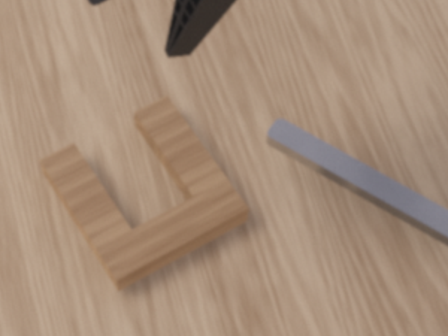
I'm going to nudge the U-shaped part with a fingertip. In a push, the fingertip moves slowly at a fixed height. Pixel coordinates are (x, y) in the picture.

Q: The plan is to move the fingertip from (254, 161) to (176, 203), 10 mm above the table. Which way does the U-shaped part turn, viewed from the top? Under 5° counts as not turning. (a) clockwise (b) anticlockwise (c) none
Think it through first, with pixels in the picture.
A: In the picture, it goes mostly left.
The center of mass is at (148, 198).
The push's line passes below the center of mass.
Pushing left, below the center of mass, turns it clockwise.
Answer: a
